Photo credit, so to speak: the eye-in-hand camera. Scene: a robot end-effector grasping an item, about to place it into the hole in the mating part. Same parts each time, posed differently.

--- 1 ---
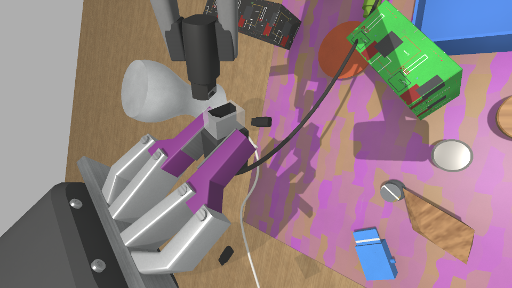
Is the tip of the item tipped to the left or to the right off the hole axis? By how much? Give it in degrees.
left, 1.8°
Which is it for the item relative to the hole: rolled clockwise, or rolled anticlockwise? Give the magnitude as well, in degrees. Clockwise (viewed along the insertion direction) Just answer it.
anticlockwise, 29.5°
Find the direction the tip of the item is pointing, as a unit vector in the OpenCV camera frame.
[-0.07, 0.75, 0.66]
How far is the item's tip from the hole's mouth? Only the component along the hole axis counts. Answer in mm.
0.3 mm

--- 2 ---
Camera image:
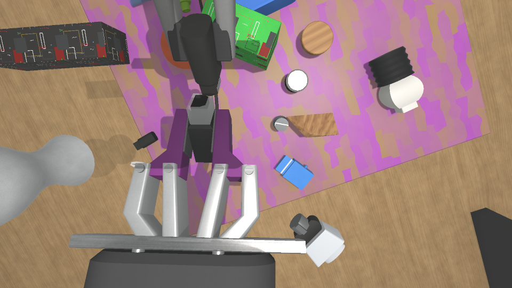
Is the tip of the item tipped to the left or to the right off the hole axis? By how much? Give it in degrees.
right, 5.6°
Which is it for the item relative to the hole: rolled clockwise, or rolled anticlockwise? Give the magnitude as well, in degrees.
clockwise, 4.6°
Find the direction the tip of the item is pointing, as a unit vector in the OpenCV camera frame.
[0.03, 0.50, 0.87]
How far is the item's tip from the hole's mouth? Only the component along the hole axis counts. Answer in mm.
9.8 mm

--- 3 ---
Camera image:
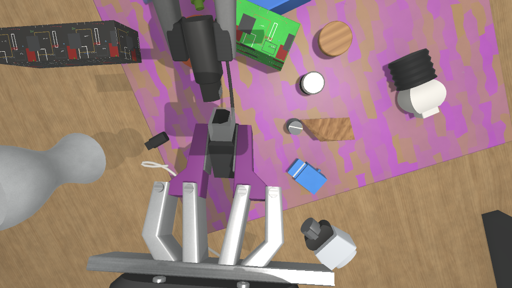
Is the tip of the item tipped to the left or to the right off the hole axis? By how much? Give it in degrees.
right, 3.2°
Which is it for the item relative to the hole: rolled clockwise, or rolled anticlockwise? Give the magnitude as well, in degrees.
anticlockwise, 1.8°
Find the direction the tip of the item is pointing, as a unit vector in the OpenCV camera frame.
[0.09, 0.81, 0.58]
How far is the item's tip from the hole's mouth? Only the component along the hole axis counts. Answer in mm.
11.4 mm

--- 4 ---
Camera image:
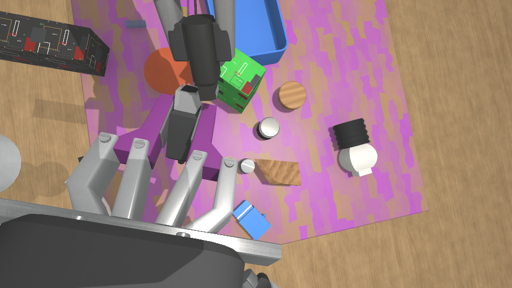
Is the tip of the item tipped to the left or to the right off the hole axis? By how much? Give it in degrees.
right, 16.3°
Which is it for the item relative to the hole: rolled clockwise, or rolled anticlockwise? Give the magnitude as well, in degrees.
clockwise, 1.0°
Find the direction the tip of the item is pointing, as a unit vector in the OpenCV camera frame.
[0.01, 0.75, 0.66]
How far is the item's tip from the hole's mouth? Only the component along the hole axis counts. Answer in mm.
2.6 mm

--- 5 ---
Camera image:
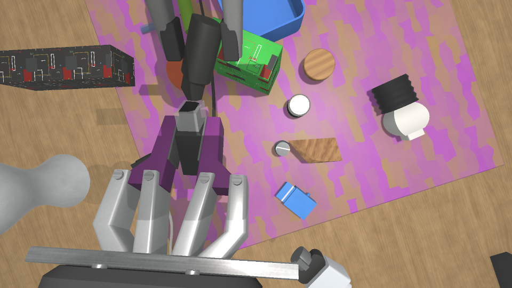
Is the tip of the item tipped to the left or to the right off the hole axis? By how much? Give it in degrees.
left, 18.6°
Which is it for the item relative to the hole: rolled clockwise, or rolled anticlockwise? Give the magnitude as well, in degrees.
anticlockwise, 32.4°
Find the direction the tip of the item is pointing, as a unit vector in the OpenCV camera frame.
[-0.33, 0.78, 0.53]
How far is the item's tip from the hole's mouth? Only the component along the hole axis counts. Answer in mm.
8.2 mm

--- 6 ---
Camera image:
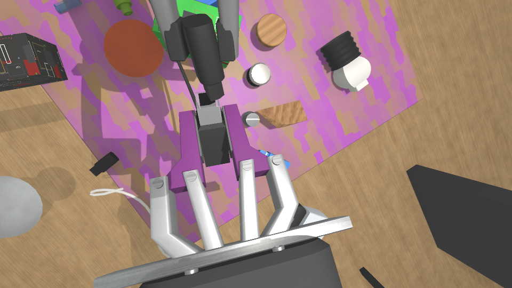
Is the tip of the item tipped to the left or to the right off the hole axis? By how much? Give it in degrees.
right, 5.5°
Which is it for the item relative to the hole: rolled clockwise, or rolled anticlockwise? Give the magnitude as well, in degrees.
anticlockwise, 9.4°
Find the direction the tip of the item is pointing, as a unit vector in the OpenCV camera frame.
[0.09, 0.70, 0.70]
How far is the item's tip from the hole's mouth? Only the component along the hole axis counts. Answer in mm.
2.7 mm

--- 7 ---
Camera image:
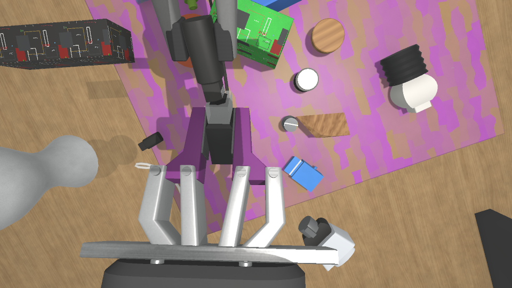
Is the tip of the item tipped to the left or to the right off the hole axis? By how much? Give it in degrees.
right, 6.3°
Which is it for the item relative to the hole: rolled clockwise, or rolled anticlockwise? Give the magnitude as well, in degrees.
0.0°
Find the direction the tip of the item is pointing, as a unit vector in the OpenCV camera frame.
[0.14, 0.82, 0.56]
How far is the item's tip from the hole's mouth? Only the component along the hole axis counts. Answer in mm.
3.7 mm
